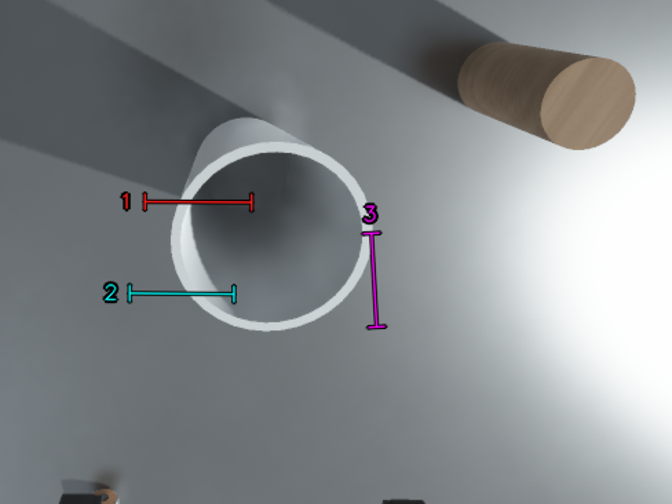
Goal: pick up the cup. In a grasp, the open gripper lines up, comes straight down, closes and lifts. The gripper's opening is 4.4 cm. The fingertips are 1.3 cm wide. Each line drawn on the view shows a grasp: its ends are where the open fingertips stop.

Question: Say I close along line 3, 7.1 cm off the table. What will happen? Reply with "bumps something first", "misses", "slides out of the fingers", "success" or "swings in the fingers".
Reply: misses
